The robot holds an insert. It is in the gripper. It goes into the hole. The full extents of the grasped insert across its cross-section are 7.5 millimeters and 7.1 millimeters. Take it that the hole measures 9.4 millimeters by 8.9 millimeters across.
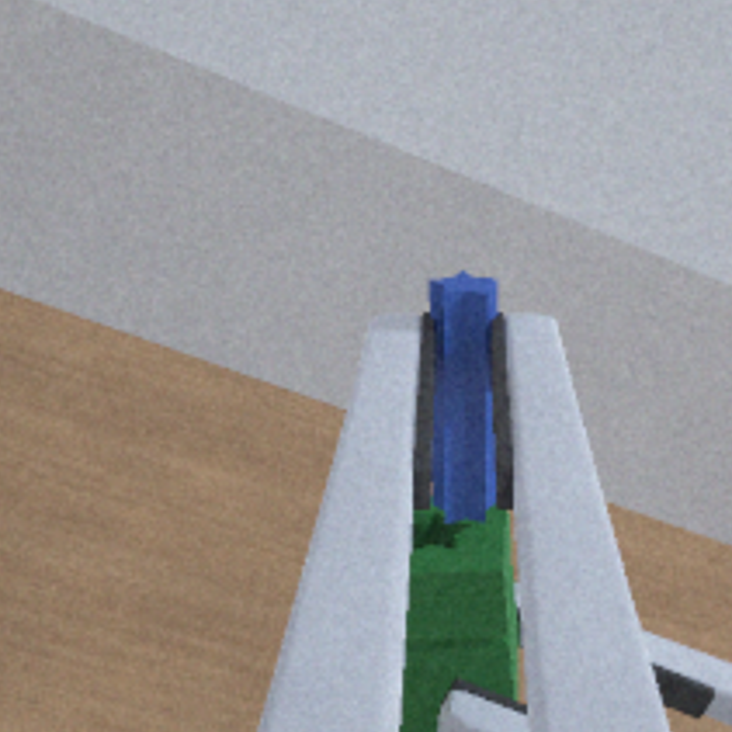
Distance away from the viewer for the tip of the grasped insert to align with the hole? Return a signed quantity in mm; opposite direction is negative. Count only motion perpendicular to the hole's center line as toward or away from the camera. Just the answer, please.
-0.3
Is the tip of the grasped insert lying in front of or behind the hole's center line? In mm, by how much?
0.3 mm behind
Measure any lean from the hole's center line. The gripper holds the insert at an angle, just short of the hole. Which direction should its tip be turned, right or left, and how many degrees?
Right, 5 degrees
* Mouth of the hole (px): (433, 532)
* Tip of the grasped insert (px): (464, 509)
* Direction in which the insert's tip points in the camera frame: [-0.01, 0.91, 0.42]
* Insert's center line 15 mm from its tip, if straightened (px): (453, 393)
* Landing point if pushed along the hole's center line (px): (466, 527)
